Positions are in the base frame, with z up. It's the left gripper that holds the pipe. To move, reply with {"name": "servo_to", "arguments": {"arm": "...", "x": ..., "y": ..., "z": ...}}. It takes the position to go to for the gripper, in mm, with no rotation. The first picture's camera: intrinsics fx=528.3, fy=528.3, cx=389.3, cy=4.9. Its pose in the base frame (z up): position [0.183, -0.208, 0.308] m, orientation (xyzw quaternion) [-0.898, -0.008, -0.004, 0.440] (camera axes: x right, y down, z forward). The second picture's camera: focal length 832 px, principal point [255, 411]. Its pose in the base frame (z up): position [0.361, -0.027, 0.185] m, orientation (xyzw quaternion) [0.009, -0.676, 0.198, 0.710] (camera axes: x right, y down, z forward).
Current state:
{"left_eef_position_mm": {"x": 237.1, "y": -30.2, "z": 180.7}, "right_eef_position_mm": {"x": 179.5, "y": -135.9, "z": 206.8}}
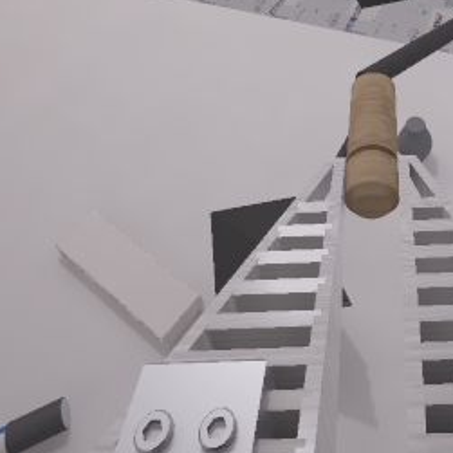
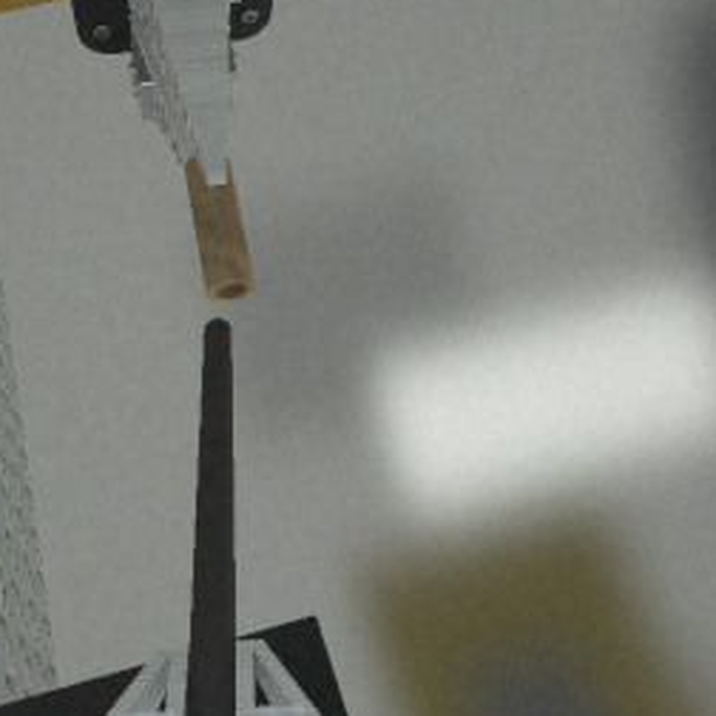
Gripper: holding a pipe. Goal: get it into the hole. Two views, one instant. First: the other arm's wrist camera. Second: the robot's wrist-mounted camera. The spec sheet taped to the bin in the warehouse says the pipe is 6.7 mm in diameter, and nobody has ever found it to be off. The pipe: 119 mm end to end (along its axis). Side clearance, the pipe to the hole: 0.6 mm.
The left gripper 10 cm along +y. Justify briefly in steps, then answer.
Now at {"x": 237.1, "y": -30.2, "z": 180.7}
Move by {"x": 0.0, "y": 100.0, "z": 0.0}
x: 237.1 + 0.0 = 237.1
y: -30.2 + 100.0 = 69.8
z: 180.7 + 0.0 = 180.7
So: {"name": "servo_to", "arguments": {"arm": "left", "x": 237.1, "y": 69.8, "z": 180.7}}
